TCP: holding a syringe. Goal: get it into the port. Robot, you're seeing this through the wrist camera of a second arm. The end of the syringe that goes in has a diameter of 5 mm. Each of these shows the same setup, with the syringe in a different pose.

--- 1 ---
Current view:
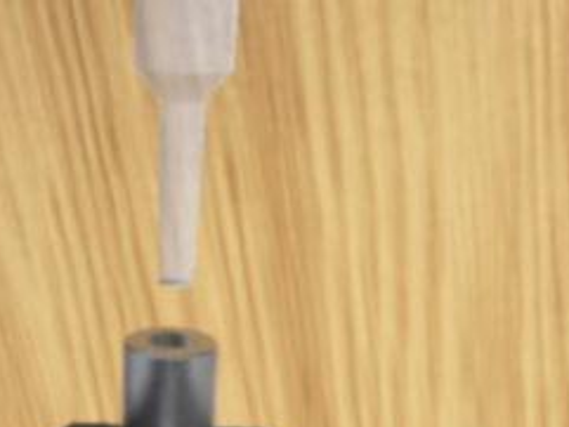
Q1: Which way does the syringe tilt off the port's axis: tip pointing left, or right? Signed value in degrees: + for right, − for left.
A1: -0.2

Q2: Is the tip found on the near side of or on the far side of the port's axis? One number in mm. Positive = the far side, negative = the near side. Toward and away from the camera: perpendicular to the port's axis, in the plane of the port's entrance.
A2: 0

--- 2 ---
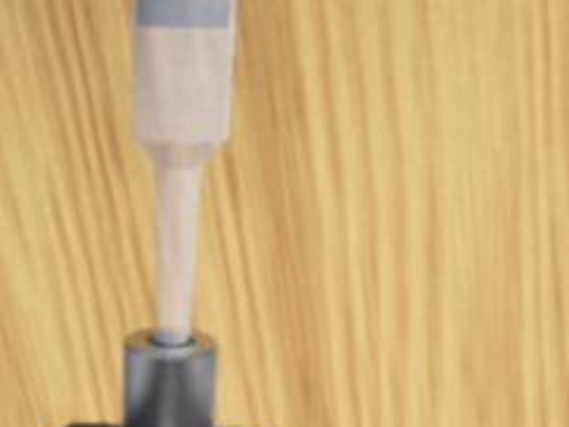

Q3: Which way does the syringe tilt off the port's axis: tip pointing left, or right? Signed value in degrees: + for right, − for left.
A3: 0.0

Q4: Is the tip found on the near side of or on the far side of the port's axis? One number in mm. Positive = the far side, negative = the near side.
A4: 0

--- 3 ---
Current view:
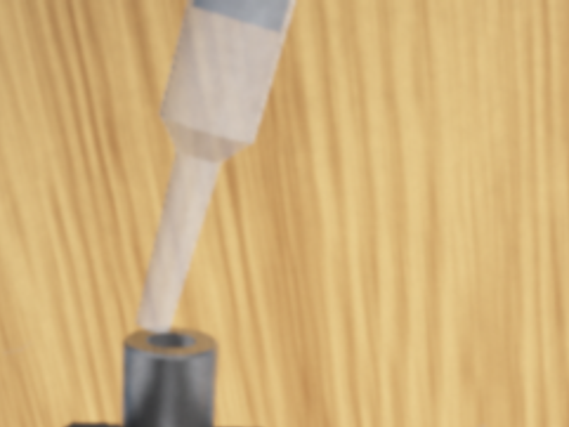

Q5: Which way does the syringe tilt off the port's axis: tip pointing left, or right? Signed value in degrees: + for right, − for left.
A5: -13.6

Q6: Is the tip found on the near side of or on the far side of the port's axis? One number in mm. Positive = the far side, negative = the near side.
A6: -1

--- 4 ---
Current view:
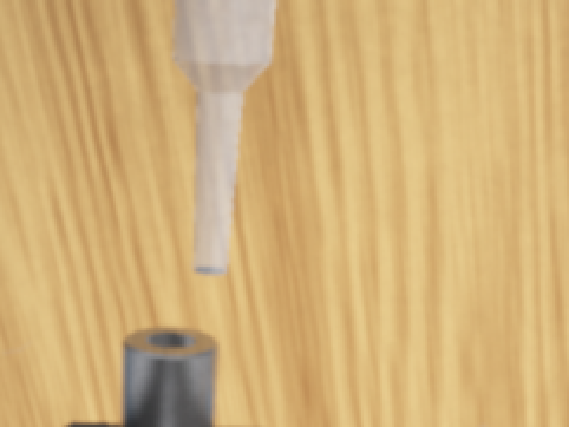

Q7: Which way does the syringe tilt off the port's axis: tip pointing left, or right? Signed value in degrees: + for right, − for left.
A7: -0.2

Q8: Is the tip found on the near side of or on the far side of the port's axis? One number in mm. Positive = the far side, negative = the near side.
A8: +4

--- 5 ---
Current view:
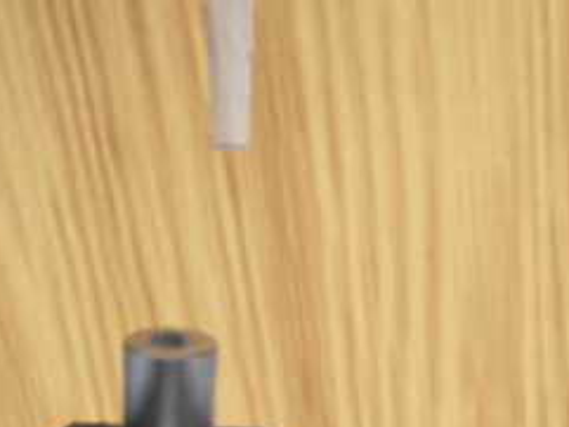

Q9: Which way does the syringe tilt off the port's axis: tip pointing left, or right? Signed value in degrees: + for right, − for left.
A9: +4.0

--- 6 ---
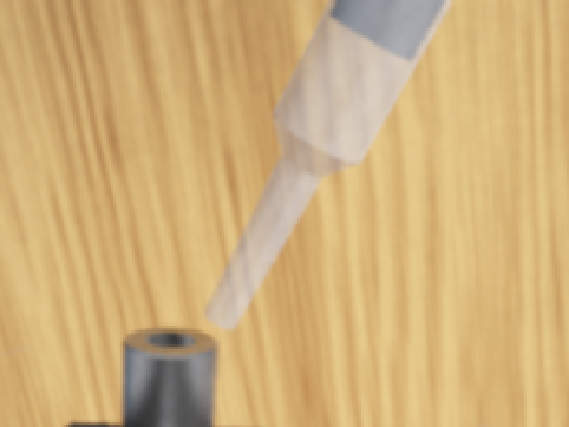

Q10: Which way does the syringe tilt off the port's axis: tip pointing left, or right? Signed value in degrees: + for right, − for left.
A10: -23.9

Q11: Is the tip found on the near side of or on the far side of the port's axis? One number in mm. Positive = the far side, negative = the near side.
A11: 0

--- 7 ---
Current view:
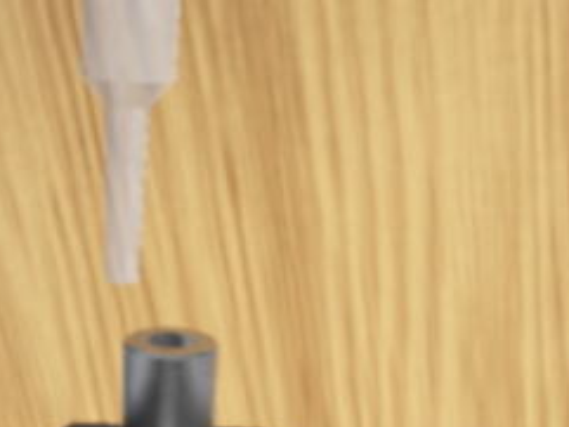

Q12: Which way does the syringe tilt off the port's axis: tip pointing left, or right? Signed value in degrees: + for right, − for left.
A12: -1.3

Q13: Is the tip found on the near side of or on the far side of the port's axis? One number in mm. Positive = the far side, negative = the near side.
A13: +7

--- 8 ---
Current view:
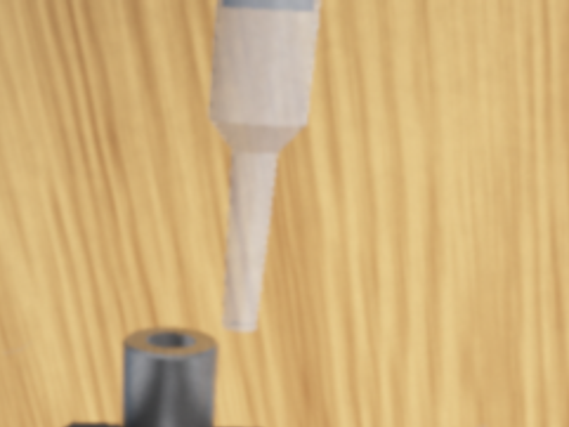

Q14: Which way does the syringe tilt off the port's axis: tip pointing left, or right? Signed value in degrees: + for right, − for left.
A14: -1.2
